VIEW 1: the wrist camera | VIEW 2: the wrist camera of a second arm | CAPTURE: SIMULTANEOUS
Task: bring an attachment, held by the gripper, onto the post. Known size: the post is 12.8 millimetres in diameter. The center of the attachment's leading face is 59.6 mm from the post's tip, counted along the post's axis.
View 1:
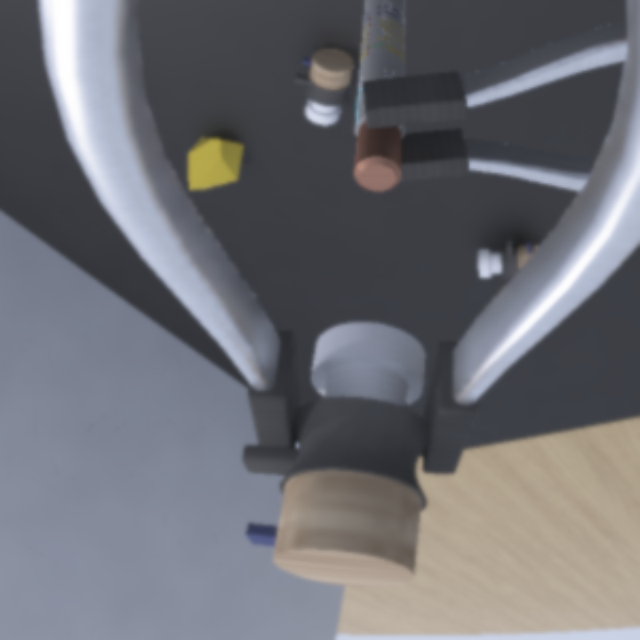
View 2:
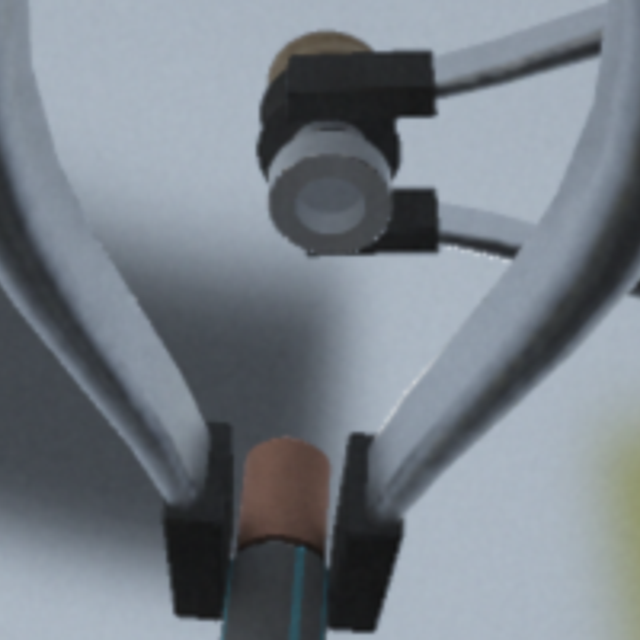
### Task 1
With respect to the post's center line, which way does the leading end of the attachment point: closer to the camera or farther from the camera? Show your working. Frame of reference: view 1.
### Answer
If it were straight, the attachment would be seen about 57° from end-on
It's seen about 59° from end-on
Its rear end leans 59 - 57 = 2° farther from the camera, so its leading end points closer to the camera
So: Closer
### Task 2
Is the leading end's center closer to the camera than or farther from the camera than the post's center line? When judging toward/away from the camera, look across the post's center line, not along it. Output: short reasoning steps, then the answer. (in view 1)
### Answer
View 1: leading end at [370, 352], post at [377, 177]
View 2: leading end at [330, 206], post at [288, 458]
Let g be the gap along the axis, d the offset away from view 1's camera, and s the offset to the right in view 1
s ≈ 0.6 mm
In view 1 it looks 37.2 mm out along the axis: 0.68 g + 0.73 d = 37.2
In view 2 it looks 4.3 mm across the axis (right is positive): -0.99 d - 0.14 s = 4.3
Solving: g = 59.5 mm, d = -4.4 mm
So: Closer
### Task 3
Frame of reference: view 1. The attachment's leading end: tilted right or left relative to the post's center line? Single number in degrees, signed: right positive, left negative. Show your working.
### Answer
Leading end at [370, 352]
30 mm back along its center line: [354, 482]
If it were straight, that would be at [362, 480]
The difference has a component of 7.1 px left
At about 5.1 px/mm, that's 7.1 / 5.1 = 1.4 mm
Its rear end leans asin(1.4 / 30) = 3° that way, so its leading end points right
So: +3
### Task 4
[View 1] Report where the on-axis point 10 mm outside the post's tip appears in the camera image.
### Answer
[376, 203]
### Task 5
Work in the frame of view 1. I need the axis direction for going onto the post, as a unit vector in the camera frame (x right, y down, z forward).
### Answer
[0.10, -0.86, 0.50]
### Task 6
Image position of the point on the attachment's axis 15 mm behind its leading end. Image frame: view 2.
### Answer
[329, 163]
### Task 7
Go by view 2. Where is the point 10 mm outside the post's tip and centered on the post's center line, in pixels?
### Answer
[292, 408]
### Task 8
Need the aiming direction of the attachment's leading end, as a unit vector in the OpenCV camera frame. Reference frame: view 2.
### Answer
[-0.09, 0.78, -0.62]
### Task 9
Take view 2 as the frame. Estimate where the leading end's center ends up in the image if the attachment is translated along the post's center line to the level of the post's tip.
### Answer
[317, 455]
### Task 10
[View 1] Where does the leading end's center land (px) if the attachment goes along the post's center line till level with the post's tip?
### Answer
[380, 165]
